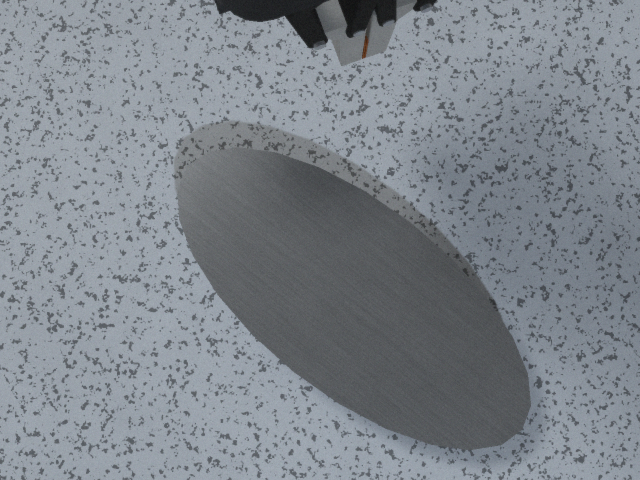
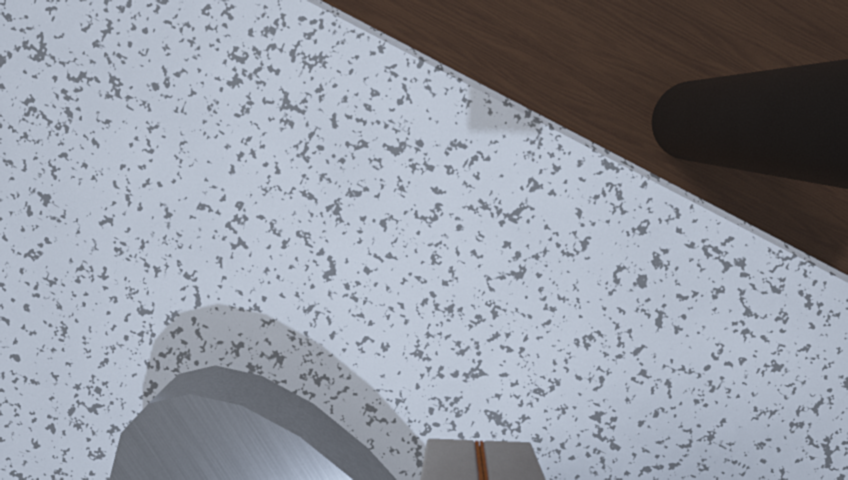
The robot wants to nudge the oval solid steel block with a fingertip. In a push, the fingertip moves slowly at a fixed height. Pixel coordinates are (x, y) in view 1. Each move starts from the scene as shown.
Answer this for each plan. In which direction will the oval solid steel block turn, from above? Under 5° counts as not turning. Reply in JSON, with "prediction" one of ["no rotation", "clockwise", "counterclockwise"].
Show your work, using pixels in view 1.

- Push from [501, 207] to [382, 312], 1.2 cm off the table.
Center of mass: [351, 297]
Looking along the push, its line passes 1.6 cm left of the center of mass.
Pushing on the left turns it clockwise.
Answer: {"prediction": "clockwise"}

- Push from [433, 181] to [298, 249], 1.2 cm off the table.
Center of mass: [351, 297]
Looking along the push, its line passes 3.2 cm right of the center of mass.
Pushing on the right turns it counterclockwise.
Answer: {"prediction": "counterclockwise"}

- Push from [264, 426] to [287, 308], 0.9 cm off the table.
Center of mass: [351, 297]
Looking along the push, its line passes 2.9 cm left of the center of mass.
Pushing on the left turns it clockwise.
Answer: {"prediction": "clockwise"}
